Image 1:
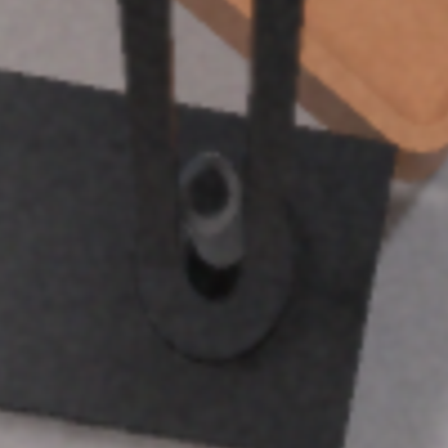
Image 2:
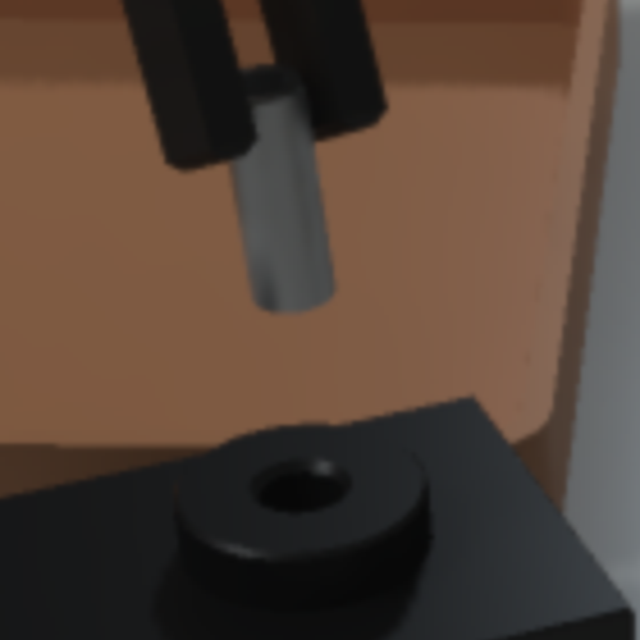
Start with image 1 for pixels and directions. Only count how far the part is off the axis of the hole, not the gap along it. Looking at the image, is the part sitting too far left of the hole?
No
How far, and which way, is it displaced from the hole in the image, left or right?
1 mm right
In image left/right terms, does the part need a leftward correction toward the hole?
Yes
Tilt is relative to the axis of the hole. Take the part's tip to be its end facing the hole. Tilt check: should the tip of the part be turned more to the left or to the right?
left
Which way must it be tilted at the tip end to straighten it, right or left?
left
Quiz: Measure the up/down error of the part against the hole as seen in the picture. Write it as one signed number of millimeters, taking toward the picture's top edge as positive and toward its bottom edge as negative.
+1 mm
